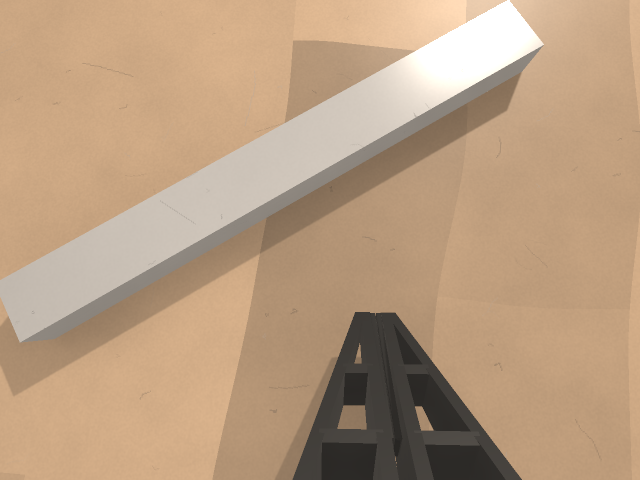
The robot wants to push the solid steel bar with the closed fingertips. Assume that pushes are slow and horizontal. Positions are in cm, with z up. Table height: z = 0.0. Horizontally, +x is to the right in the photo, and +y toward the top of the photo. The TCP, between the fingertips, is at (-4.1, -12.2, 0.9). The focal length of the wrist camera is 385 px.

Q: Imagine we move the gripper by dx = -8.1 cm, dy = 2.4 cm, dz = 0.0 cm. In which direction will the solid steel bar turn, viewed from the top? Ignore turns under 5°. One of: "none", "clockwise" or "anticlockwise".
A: clockwise
